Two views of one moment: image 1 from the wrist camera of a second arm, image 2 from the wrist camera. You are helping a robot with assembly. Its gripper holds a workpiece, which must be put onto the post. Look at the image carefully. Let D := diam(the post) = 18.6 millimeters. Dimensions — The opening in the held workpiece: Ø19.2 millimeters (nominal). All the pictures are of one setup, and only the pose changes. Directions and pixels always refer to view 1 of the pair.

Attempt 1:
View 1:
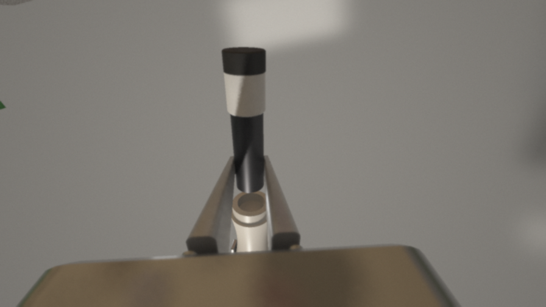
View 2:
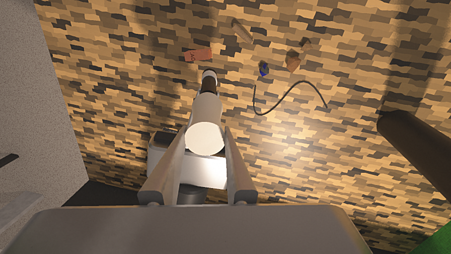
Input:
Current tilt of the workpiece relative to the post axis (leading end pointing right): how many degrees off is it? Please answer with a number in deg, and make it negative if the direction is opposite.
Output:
0
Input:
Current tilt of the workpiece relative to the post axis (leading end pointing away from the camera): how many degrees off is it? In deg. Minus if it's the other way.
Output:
0
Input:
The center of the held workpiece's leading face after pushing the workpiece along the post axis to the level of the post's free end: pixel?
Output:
(250, 183)

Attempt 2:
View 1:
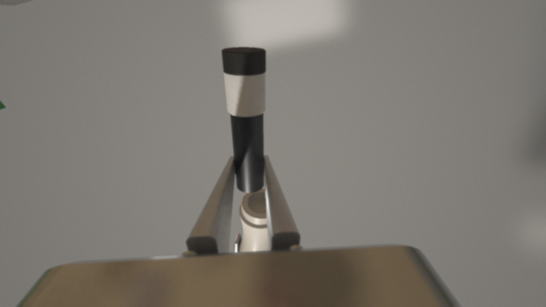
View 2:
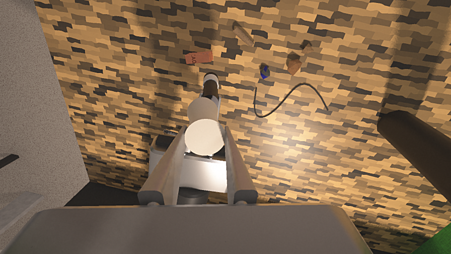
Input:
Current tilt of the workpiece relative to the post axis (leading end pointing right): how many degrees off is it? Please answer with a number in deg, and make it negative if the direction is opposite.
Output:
4
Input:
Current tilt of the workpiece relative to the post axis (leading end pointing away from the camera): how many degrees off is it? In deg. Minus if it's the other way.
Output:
-8
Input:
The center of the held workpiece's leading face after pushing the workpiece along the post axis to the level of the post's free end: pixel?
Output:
(260, 186)

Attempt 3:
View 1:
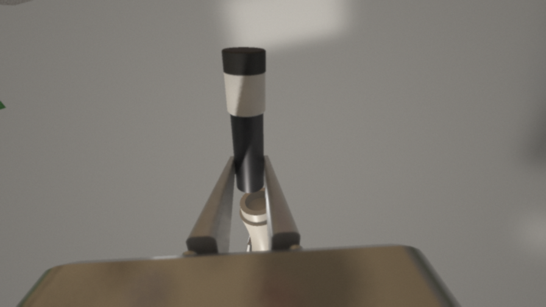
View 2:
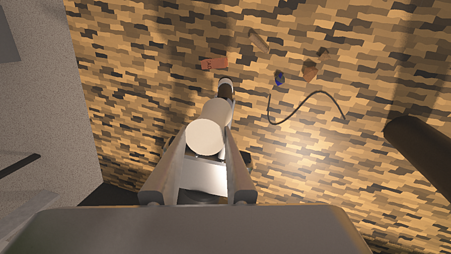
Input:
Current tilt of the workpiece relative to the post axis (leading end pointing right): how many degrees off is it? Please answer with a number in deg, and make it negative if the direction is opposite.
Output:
-8
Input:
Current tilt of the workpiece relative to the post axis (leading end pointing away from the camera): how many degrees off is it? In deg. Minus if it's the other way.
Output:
-2
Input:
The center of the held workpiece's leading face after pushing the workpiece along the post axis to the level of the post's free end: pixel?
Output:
(258, 184)

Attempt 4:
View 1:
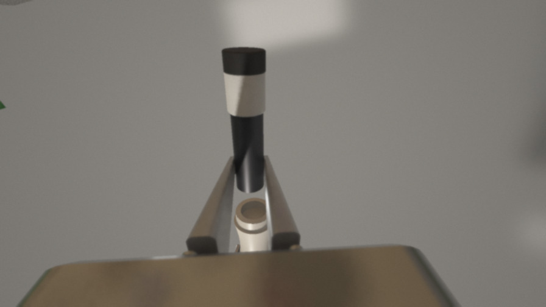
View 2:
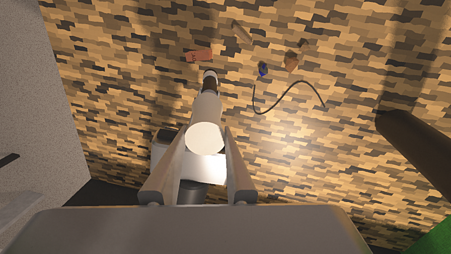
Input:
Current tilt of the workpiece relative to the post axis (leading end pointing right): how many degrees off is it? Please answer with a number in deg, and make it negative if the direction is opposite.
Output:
0
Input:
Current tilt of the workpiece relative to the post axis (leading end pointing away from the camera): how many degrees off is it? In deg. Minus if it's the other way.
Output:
0
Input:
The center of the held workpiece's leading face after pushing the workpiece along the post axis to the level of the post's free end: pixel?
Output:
(252, 181)

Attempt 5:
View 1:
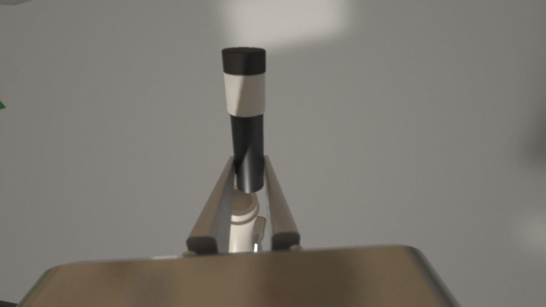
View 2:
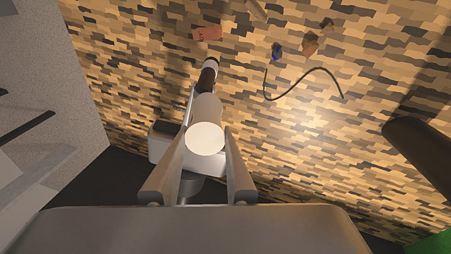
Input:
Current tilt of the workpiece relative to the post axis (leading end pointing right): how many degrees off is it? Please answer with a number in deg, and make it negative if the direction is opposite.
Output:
4
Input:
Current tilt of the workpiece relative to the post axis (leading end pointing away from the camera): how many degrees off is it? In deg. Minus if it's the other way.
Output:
-11
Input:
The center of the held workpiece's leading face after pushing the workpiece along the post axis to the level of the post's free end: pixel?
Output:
(237, 183)

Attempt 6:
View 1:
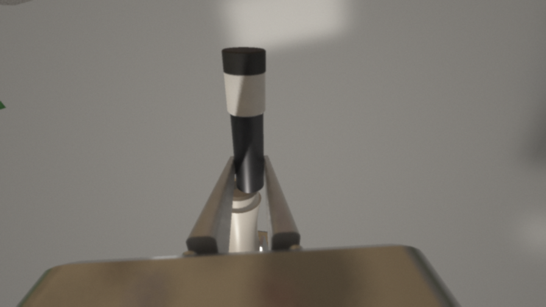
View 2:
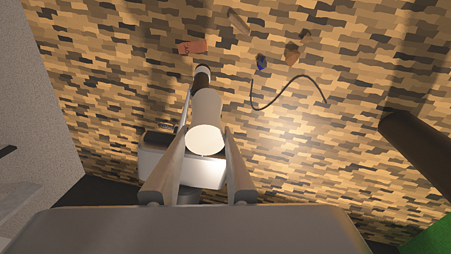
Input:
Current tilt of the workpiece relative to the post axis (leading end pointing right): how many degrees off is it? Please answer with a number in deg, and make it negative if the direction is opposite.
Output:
1
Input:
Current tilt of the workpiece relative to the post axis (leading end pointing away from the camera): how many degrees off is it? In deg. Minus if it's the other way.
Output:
3
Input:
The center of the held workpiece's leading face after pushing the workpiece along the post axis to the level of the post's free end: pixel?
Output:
(238, 182)
